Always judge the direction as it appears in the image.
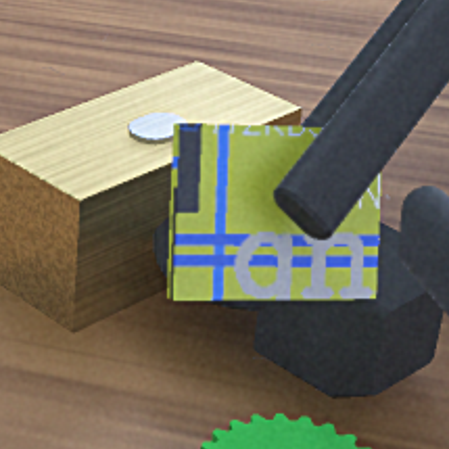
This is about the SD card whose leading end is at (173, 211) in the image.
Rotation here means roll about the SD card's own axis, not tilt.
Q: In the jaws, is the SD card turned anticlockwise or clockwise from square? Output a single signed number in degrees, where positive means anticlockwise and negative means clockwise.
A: -16
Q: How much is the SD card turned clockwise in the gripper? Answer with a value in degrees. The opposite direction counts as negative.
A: 16
